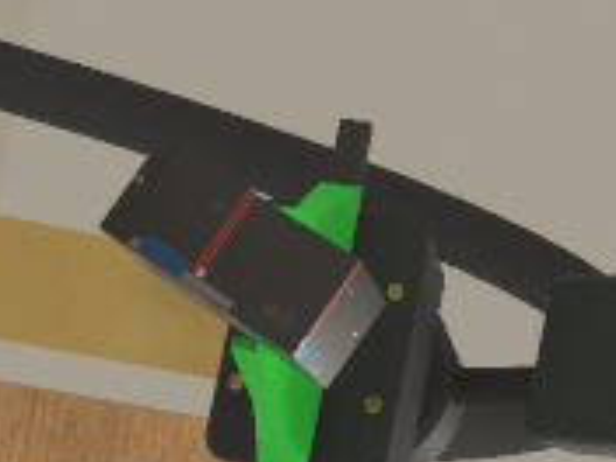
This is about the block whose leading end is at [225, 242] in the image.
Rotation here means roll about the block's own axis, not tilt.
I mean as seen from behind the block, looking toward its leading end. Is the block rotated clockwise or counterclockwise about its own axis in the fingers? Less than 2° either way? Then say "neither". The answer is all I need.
counterclockwise
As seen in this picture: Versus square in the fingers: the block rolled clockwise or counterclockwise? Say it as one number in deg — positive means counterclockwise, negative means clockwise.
-24
